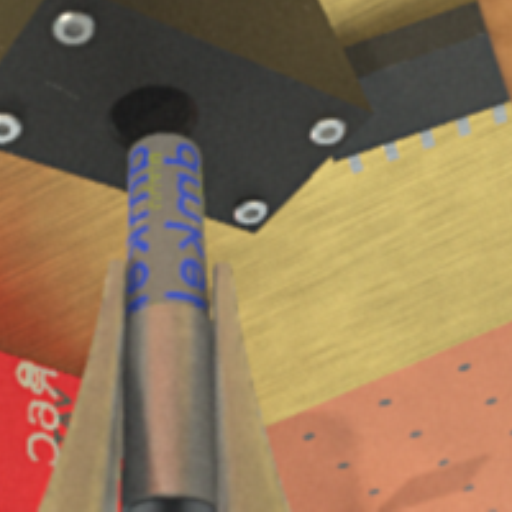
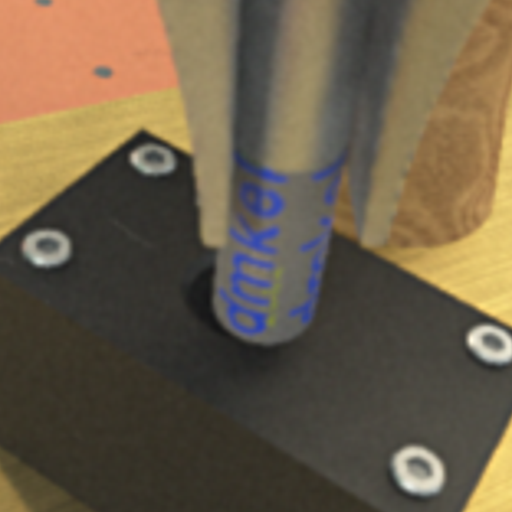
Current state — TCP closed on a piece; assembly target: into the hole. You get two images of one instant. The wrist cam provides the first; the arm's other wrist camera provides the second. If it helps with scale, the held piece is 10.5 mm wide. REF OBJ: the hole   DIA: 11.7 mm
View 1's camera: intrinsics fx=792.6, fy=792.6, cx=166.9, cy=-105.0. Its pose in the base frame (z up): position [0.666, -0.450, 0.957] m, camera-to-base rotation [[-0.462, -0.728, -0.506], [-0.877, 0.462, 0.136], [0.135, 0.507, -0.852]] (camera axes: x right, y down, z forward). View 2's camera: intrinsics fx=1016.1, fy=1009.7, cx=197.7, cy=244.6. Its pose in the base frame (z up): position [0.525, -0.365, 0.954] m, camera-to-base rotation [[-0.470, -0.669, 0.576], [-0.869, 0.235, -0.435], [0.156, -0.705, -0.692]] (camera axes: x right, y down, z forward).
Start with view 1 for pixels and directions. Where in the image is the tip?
(164, 154)
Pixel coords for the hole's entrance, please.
(152, 119)
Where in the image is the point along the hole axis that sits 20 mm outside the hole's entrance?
(171, 237)
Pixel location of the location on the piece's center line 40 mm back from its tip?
(170, 471)
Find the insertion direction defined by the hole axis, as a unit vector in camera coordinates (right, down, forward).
[-0.13, -0.51, 0.85]
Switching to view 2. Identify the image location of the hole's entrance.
(243, 292)
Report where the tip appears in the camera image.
(263, 305)
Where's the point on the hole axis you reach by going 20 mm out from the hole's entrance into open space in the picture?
(281, 153)
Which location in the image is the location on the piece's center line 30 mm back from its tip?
(295, 82)
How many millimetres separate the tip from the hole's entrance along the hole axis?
3.0 mm
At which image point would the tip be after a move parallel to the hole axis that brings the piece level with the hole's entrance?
(258, 323)
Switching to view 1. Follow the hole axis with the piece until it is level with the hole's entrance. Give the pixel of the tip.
(162, 139)
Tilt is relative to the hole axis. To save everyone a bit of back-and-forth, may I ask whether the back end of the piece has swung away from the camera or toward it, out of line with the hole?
Away
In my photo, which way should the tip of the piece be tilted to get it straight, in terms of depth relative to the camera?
Away from the camera
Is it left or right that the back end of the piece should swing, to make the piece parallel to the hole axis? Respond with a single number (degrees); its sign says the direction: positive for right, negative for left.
+7
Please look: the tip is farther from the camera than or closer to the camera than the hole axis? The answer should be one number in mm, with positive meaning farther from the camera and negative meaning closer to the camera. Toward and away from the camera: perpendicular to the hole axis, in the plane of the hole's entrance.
+4.5
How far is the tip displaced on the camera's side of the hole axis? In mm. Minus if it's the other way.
-4.5
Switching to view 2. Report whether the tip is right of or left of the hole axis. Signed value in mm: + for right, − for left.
+2.5
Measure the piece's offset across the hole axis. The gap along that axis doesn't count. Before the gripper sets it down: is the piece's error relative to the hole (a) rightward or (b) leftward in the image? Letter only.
a
